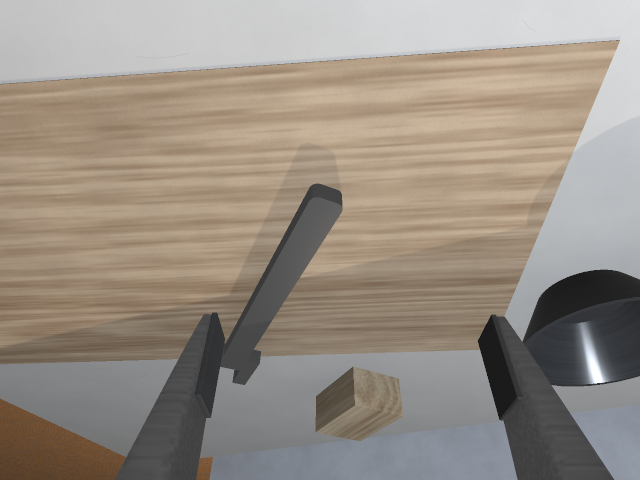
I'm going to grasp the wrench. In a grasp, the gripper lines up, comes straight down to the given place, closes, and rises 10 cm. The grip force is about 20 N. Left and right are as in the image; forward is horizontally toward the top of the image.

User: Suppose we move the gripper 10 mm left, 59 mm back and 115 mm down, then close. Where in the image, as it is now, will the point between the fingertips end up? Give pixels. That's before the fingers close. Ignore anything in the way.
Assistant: (322, 213)

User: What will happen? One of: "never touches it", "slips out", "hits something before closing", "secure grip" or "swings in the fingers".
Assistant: swings in the fingers
